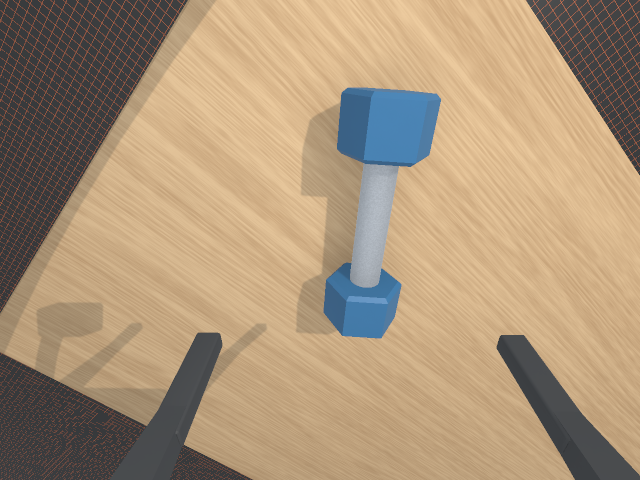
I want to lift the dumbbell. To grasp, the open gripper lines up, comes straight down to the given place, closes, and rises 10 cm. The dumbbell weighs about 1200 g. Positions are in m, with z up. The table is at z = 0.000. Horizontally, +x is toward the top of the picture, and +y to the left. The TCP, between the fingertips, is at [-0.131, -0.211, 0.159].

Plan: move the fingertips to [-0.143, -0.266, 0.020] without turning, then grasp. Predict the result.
It's held firmly, and lifts cleanly.
